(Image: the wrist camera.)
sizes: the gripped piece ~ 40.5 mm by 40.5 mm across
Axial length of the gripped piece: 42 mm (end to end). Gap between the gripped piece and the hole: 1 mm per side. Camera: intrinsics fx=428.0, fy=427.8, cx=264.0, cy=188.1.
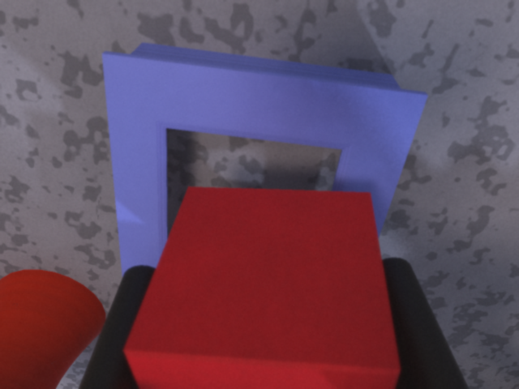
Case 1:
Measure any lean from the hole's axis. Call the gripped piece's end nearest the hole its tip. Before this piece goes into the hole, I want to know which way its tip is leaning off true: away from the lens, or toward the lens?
Toward the lens
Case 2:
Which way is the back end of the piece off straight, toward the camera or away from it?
Away from the camera, by 4°.
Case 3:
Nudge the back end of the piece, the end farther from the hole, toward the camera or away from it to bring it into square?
Toward the camera
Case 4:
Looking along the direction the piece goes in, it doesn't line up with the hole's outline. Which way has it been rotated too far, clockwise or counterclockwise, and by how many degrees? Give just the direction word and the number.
counterclockwise 8
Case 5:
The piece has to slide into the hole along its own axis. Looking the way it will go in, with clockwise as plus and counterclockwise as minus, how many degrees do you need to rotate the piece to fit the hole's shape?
+8°
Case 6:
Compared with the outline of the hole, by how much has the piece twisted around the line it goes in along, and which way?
Anticlockwise, 8°.
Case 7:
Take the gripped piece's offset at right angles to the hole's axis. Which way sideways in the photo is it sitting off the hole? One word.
right
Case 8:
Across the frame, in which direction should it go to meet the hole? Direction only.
left
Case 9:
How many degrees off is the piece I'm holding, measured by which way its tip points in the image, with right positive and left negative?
3°
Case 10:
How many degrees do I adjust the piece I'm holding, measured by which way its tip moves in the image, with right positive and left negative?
-3°
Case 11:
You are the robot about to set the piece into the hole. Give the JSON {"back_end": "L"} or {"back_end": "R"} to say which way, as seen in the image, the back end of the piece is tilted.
{"back_end": "L"}
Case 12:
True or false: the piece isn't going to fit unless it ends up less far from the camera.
True
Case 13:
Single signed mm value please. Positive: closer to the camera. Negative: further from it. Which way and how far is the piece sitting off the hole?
-4.6
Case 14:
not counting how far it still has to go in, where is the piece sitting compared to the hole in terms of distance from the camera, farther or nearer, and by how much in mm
farther, 4.6 mm
